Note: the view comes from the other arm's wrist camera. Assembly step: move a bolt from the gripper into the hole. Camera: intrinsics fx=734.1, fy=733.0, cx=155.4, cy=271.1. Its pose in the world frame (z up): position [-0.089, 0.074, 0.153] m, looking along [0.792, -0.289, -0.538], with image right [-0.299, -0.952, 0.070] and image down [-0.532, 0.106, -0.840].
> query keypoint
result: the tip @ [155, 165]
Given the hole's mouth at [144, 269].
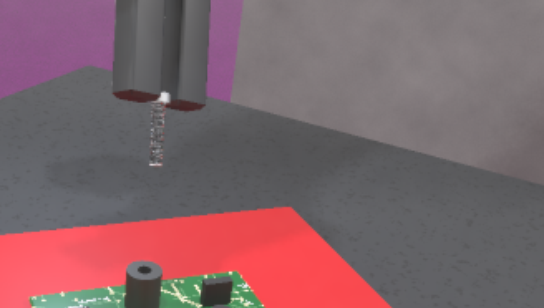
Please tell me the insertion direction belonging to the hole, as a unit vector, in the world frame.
[0.00, 0.00, -1.00]
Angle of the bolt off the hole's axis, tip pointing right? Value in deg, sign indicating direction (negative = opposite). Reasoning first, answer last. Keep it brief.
Tip at [155, 165]
10 mm back along its center line: [157, 130]
If it were straight, that would be at [158, 132]
The difference has a component of 1.1 px left
At about 3.57 px/mm, that's 1.1 / 3.57 = 0.3 mm
Its rear end leans asin(0.3 / 10) = 2° that way, so its tip points right
So: 2
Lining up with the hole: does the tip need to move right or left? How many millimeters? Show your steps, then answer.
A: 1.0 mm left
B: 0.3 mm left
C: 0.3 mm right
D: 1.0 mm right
Tip at [155, 165], hole at [144, 269]
Gap along the axis ≈ 34.6 mm
Pushed straight in, it lands at [148, 268]
Its miss has a component of 3.4 px right
Scale that way ≈ 3.24 px/mm
Offset = 3.4 / 3.24 = 1.0 mm
So: A
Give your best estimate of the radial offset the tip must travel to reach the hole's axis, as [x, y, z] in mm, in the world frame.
[-0.8, 1.4, 0.0]
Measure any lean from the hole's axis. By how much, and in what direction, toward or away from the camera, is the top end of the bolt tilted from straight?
29° away from the camera
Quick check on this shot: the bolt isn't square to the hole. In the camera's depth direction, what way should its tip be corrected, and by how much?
Away from the camera, 29°
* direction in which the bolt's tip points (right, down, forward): [-0.04, 1.00, 0.06]
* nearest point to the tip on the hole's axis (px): [152, 167]
